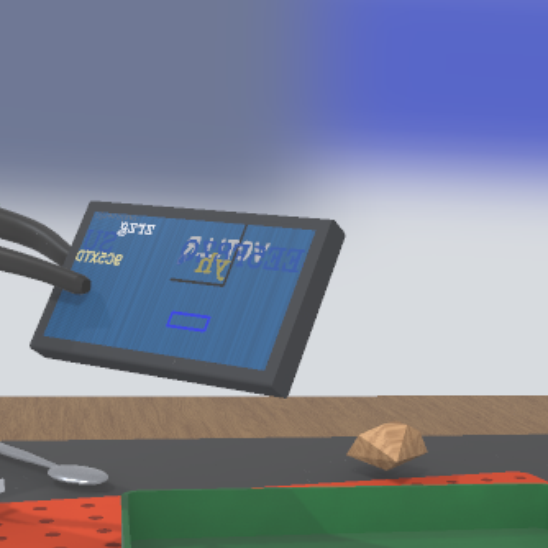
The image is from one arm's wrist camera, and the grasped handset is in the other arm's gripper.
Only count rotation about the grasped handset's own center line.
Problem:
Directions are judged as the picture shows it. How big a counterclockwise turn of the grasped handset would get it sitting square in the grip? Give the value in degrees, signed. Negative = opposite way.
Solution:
30.7
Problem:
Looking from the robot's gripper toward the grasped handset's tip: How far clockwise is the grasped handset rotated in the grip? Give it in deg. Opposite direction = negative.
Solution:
-30.7
